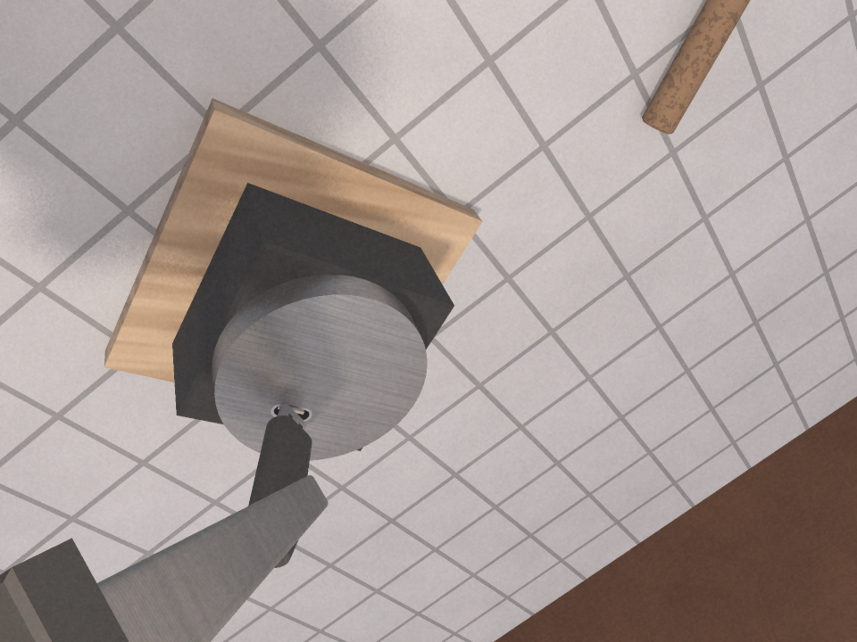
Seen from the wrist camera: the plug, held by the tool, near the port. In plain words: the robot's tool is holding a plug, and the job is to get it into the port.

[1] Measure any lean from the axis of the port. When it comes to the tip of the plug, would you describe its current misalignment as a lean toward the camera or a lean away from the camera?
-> Away
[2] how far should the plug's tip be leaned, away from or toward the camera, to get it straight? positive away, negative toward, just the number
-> -9°
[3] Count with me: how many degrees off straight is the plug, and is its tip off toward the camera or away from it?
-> 9 degrees, away from the camera.
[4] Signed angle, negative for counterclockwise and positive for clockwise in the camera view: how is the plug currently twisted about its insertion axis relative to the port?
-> 25°
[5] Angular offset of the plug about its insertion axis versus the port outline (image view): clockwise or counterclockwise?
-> clockwise
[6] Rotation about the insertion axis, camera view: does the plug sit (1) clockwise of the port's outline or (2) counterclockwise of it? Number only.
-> 1
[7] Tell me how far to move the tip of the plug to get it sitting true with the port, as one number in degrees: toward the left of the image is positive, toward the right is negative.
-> 14°
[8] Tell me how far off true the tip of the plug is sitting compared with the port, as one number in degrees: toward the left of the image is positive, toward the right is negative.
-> -14°
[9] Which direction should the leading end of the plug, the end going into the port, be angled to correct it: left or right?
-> left
